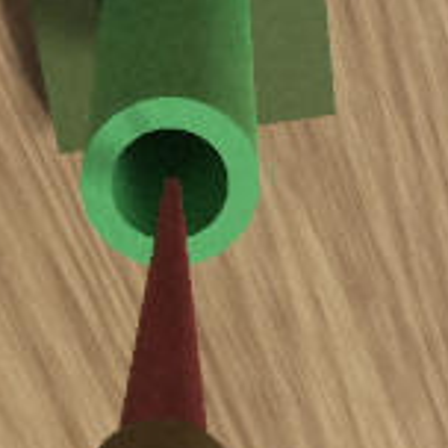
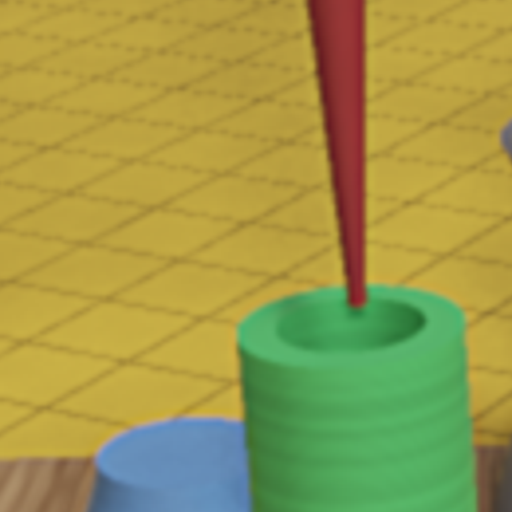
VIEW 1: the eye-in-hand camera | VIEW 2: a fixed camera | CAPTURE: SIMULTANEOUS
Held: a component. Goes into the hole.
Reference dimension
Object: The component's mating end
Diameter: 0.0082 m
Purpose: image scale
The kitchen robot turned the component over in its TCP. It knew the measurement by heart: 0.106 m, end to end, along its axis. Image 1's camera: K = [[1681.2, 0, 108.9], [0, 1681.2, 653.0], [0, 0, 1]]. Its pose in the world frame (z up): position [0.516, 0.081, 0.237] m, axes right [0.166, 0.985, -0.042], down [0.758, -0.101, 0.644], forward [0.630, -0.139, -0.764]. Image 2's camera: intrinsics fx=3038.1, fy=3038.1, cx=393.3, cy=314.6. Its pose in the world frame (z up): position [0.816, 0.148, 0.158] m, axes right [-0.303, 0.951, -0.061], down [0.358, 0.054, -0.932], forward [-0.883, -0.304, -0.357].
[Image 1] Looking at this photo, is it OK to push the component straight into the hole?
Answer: Yes. It's lined up and straight, so guide it straight in.
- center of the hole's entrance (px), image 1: x=169, y=185
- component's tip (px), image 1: x=172, y=184
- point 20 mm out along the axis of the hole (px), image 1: x=166, y=273
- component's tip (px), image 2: x=357, y=303
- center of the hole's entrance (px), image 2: x=350, y=324
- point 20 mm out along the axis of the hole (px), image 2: x=334, y=95
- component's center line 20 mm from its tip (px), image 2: x=340, y=74
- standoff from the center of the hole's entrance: 1.6 mm
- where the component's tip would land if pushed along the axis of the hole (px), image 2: x=358, y=321
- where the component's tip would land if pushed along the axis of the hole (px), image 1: x=172, y=177
